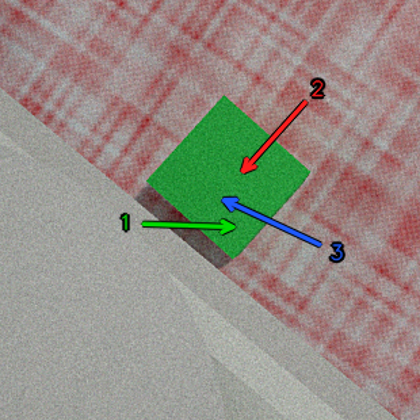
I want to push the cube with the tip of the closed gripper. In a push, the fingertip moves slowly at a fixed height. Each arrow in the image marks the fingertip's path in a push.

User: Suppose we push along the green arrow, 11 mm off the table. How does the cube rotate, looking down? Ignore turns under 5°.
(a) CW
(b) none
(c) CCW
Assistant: c
